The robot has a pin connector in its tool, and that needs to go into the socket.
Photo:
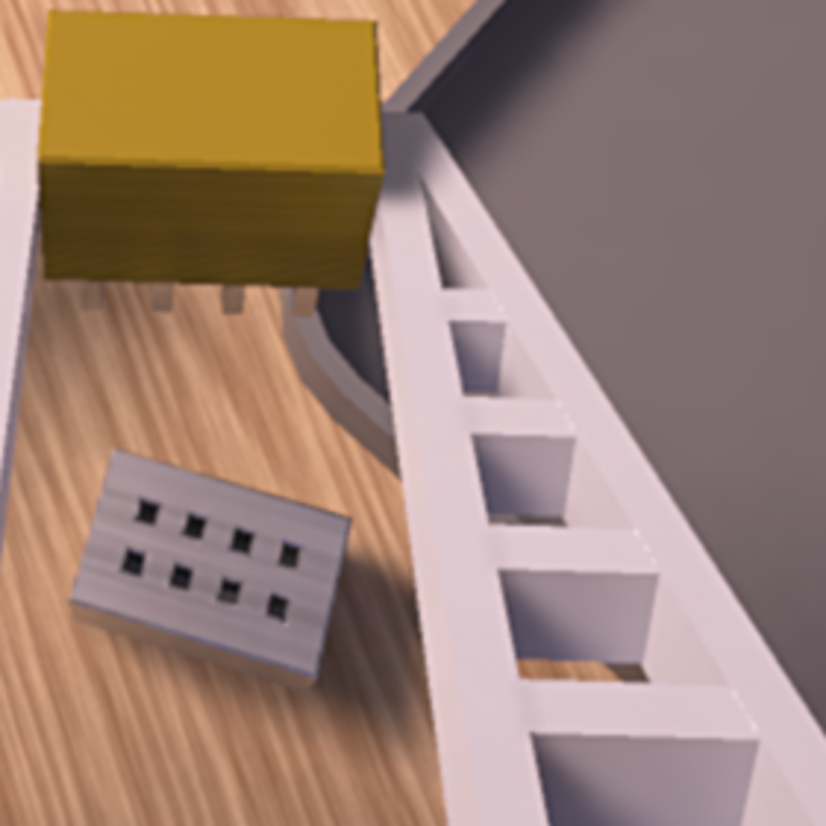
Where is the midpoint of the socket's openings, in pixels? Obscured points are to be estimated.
[212, 558]
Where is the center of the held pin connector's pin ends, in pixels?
[197, 271]
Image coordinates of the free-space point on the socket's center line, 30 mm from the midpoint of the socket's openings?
[221, 512]
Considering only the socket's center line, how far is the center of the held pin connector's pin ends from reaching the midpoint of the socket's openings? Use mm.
Hard to tell when looking along the axis: probably 51 to 73 mm. A side view would help.
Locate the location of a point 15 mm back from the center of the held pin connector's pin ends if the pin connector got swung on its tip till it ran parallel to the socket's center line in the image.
[202, 210]
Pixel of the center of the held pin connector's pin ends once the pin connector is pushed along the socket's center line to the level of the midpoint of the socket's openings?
[183, 448]
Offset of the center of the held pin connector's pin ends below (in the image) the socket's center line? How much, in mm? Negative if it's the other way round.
-10.9
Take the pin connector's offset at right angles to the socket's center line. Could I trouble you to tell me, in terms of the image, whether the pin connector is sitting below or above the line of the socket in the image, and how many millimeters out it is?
Above, 10.9 mm
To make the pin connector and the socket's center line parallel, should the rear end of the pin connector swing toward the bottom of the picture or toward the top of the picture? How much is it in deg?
11° down
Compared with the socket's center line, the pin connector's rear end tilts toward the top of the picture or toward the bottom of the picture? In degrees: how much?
11° up
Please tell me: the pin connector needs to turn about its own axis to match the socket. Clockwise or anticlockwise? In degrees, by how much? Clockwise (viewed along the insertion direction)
14° clockwise
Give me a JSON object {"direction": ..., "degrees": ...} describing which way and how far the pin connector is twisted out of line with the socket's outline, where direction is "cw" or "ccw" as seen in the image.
{"direction": "ccw", "degrees": 14}
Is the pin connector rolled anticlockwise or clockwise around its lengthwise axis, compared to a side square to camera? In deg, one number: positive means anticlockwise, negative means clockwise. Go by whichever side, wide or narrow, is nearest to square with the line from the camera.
+3
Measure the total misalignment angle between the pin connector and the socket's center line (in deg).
11
